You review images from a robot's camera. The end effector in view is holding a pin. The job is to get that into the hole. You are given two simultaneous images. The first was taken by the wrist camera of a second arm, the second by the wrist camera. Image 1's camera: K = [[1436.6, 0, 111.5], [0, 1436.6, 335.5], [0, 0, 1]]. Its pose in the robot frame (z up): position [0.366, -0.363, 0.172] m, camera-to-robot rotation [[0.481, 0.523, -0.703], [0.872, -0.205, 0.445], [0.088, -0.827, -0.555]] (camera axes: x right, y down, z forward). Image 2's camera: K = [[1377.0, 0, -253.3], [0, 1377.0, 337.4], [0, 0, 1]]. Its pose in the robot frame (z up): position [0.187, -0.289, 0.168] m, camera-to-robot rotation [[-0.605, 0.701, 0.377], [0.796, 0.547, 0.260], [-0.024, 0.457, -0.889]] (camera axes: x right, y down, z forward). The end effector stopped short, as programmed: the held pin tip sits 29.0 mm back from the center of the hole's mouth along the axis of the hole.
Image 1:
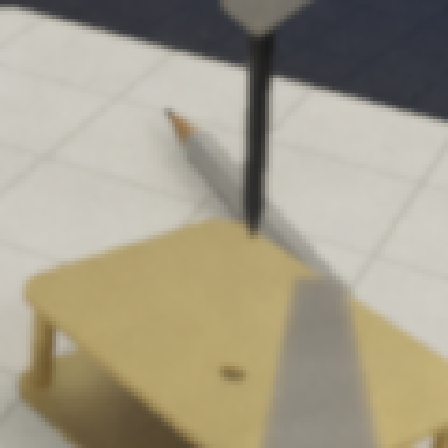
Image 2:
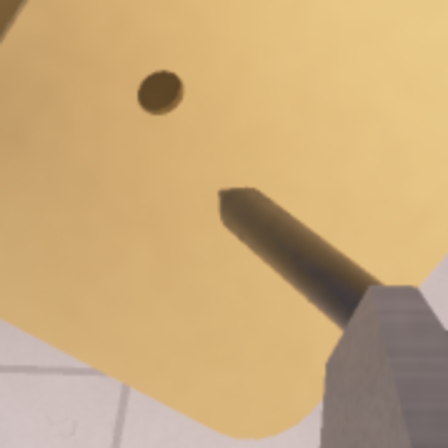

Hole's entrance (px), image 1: (232, 373)
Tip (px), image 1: (252, 238)
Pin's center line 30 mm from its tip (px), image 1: (259, 69)
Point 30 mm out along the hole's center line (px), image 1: (256, 229)
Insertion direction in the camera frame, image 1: [-0.09, 0.83, 0.55]
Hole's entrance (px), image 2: (160, 93)
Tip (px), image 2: (221, 192)
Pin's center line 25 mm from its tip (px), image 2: (331, 281)
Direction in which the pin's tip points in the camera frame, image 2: [0.01, -0.35, 0.94]
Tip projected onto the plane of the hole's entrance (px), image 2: (144, 93)
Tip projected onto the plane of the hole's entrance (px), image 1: (229, 378)
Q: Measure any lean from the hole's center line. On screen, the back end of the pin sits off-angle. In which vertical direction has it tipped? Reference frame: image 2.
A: Up
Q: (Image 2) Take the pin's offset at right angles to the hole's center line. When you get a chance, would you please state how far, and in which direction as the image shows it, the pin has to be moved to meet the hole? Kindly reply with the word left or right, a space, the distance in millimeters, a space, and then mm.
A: right 2 mm
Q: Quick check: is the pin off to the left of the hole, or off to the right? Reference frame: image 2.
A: It's off to the left.
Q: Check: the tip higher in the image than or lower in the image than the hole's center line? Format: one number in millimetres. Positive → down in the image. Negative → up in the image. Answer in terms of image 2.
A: 0
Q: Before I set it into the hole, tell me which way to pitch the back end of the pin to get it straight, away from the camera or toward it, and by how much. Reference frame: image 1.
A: Toward the camera by 2°
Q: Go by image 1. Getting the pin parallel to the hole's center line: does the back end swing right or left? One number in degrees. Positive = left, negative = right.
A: -6
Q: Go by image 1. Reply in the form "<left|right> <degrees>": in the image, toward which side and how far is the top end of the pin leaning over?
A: left 6
